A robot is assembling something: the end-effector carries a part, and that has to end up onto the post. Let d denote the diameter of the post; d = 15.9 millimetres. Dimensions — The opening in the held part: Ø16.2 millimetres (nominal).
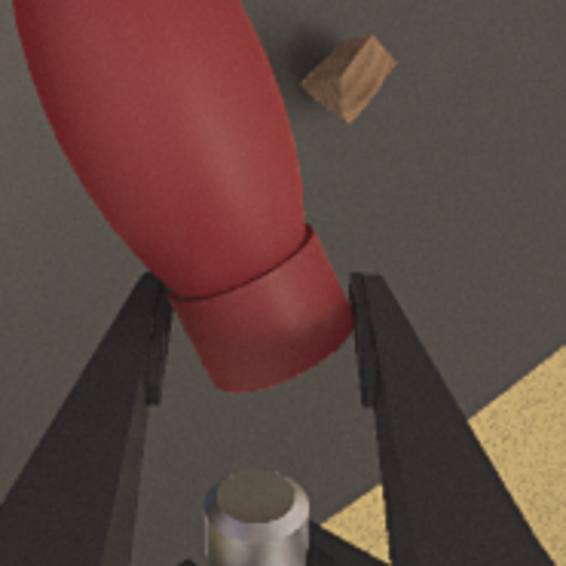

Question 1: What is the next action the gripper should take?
Tilt the part's rear end 25° right and 14° closer to the camera, pivoting on its leading end. Shift the part 0.36 cm left and 0.07 cm closer to the camera. Then guide it straight on.
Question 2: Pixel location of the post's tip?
(256, 496)
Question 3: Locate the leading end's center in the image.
(283, 349)
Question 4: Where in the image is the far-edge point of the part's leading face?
(290, 318)
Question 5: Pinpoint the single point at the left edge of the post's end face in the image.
(216, 495)
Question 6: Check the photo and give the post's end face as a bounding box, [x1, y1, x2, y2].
[216, 469, 295, 523]
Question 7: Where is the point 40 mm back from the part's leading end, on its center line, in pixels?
(156, 86)
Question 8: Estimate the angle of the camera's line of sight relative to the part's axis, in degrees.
68°
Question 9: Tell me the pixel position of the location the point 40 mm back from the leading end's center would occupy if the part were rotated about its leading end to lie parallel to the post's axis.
(289, 79)
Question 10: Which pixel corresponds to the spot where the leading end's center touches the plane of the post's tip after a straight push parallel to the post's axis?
(280, 493)
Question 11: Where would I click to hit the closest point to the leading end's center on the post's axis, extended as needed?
(256, 352)
